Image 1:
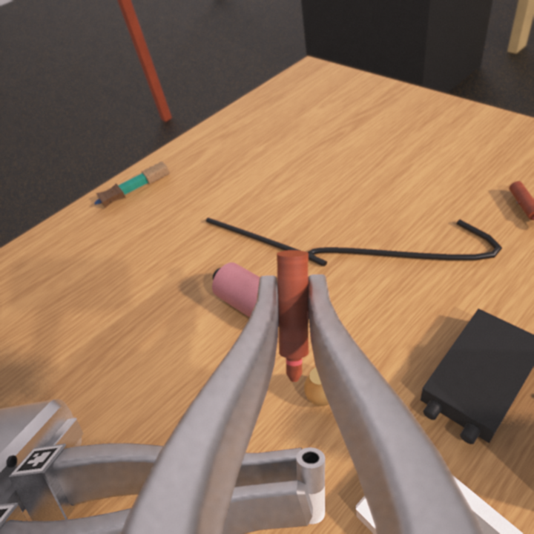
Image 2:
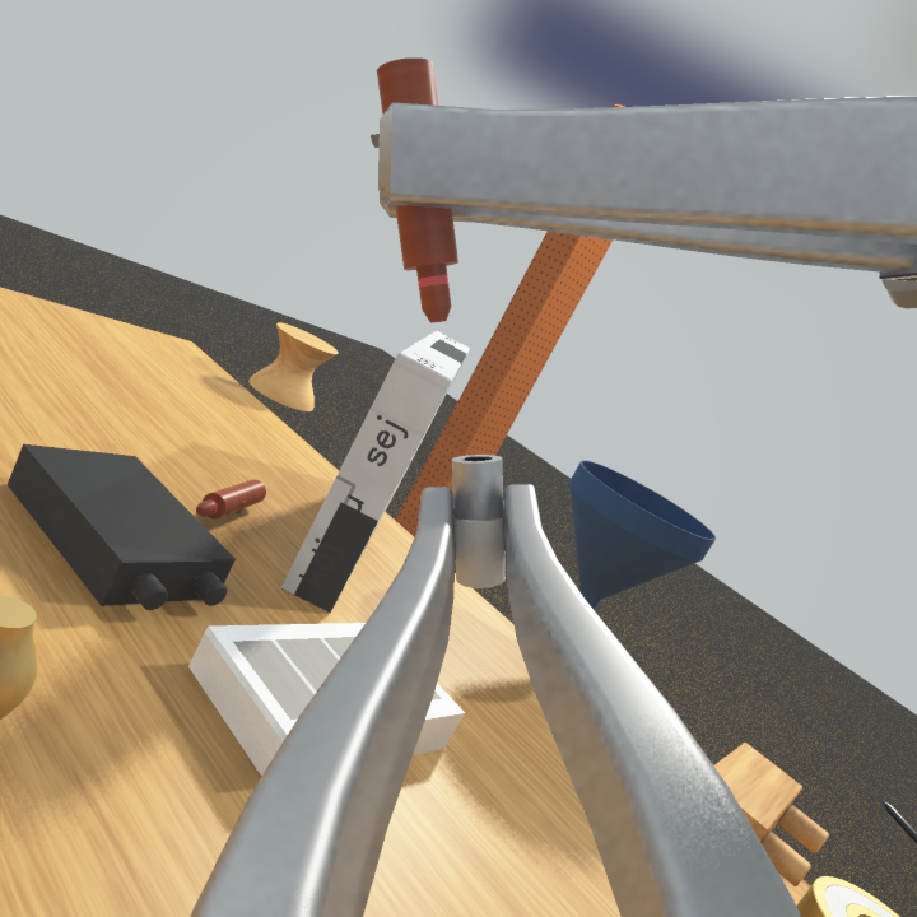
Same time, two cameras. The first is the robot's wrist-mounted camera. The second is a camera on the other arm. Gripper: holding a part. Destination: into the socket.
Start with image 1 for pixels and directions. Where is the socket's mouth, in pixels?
[310, 457]
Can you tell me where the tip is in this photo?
[294, 380]
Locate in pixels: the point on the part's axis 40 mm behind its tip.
[292, 261]
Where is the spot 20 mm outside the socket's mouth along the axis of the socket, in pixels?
[310, 406]
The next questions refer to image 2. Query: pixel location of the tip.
[438, 322]
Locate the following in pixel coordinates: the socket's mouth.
[477, 458]
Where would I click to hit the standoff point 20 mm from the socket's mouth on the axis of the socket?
[473, 352]
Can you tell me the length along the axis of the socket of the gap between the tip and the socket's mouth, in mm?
26 mm
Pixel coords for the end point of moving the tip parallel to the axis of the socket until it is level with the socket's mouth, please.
[443, 464]
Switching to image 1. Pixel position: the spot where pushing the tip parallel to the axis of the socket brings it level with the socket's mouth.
[295, 443]
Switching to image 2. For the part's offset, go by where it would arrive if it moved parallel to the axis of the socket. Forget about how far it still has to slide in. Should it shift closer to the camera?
No
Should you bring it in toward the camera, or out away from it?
Out away from it
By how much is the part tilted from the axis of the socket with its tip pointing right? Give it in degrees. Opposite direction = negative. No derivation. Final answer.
5
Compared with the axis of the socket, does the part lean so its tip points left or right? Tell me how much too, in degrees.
Right, 5 degrees
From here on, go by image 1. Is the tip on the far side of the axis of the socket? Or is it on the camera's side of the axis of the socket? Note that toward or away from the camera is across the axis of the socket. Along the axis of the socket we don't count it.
Far side
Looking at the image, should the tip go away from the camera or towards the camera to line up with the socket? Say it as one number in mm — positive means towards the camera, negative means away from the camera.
7
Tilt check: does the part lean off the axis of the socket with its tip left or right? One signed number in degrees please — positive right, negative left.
0
